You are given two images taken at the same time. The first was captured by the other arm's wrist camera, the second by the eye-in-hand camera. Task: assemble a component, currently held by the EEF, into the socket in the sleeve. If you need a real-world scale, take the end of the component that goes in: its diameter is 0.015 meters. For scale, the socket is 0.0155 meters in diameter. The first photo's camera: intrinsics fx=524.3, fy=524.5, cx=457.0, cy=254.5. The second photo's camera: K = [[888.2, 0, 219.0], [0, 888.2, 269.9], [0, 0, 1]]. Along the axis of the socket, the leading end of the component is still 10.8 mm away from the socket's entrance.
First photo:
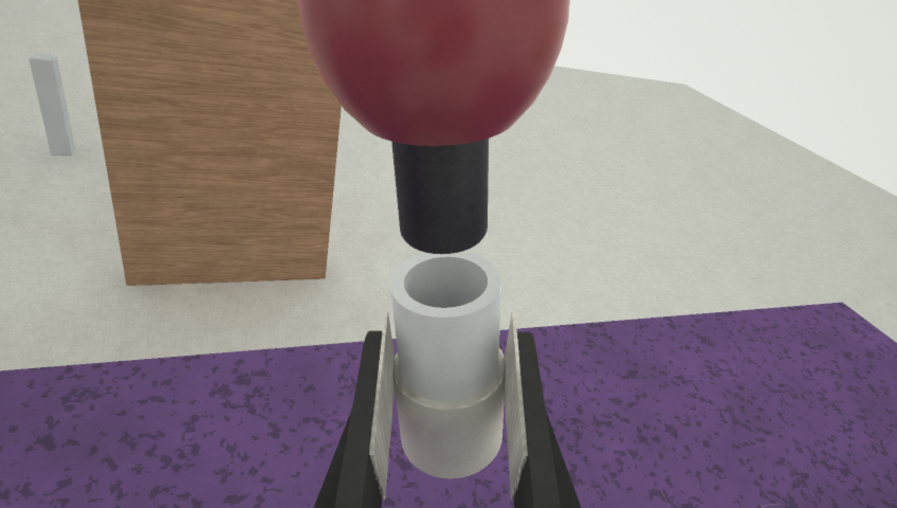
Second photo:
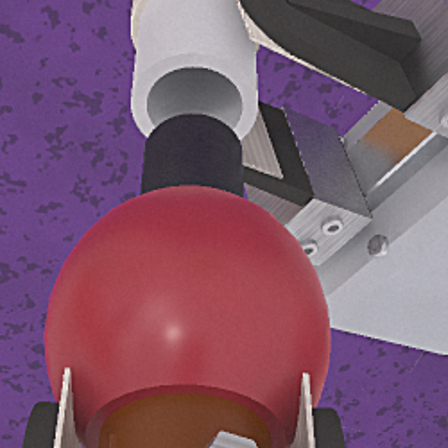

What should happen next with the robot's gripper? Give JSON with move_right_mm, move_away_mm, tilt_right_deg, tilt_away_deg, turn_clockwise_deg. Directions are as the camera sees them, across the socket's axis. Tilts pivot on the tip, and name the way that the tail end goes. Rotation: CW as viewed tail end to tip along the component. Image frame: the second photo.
{"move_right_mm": 0.0, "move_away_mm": 0.0, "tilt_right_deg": 0, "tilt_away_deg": 0, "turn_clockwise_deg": 0}
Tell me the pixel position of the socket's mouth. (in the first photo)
(445, 280)
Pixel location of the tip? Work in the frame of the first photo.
(443, 231)
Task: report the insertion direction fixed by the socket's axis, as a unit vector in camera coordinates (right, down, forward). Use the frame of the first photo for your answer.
[0.02, 0.83, 0.56]
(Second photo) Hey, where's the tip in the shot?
(193, 150)
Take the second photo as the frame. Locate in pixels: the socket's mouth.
(194, 107)
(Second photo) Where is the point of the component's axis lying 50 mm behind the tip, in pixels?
(185, 433)
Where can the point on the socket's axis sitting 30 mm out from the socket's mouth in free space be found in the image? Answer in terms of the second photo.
(191, 241)
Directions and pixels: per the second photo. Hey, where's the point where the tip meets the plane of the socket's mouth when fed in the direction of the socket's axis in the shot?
(194, 107)
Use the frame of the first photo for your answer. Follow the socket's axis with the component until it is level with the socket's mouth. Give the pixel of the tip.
(445, 280)
